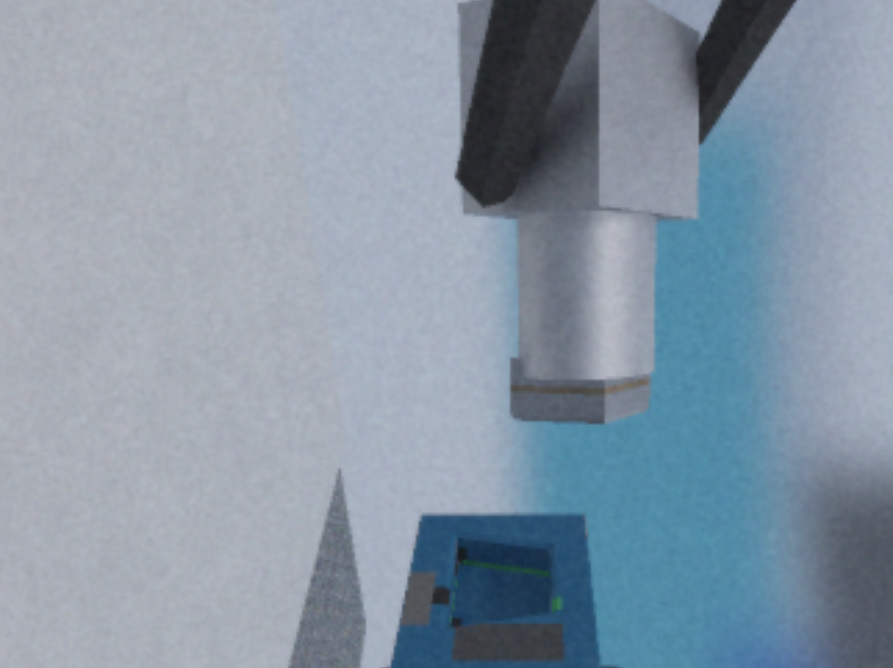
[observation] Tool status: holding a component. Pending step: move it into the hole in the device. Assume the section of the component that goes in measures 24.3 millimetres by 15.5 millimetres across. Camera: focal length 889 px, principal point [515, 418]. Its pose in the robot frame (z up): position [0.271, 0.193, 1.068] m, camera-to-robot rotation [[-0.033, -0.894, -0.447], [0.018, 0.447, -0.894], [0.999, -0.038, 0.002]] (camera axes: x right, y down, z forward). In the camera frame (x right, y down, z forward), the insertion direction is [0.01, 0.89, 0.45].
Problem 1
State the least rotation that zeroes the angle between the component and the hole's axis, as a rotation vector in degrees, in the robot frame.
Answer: [0, 0, 18]
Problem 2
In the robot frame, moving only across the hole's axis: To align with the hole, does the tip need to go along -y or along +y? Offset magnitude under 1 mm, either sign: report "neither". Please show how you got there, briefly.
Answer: Move right ≈ -15.3 mm, along [-0.02, 0.05, 1.00]
Move to the far side ≈ -3.4 mm, along [0.00, -1.00, 0.05]
y: -15.3 × 0.05 + -3.4 × -1.0 = 2.6 mm
Final answer: +y
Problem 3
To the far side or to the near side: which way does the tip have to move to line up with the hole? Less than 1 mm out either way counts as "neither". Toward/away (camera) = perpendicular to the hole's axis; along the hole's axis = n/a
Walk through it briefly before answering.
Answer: Tip at [587, 414], hole at [500, 575]
Gap along the axis ≈ 31.8 mm
Pushed straight in, it lands at [583, 565]
Its miss has a component of 10.9 px to the far side
Scale that way ≈ 3.21 px/mm
Offset = 10.9 / 3.21 = 3.4 mm
Final answer: Near side
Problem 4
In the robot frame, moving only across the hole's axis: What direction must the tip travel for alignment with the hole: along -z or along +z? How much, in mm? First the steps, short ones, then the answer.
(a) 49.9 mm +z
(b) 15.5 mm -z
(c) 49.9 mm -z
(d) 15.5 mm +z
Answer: Move right ≈ -15.3 mm, along [-0.02, 0.05, 1.00]
Move to the far side ≈ -3.4 mm, along [0.00, -1.00, 0.05]
z: -15.3 × 1.0 + -3.4 × 0.05 = -15.5 mm
Final answer: b
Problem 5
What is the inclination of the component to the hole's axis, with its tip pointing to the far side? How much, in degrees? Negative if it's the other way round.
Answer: -18
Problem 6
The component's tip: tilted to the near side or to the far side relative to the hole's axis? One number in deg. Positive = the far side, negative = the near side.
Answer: -18
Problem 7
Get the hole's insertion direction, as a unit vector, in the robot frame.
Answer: [-1.00, 0.00, -0.02]
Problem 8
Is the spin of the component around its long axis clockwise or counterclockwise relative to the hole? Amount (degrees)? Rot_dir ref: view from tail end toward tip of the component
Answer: 32° clockwise
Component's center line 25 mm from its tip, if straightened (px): [591, 274]
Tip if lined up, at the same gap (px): [497, 422]
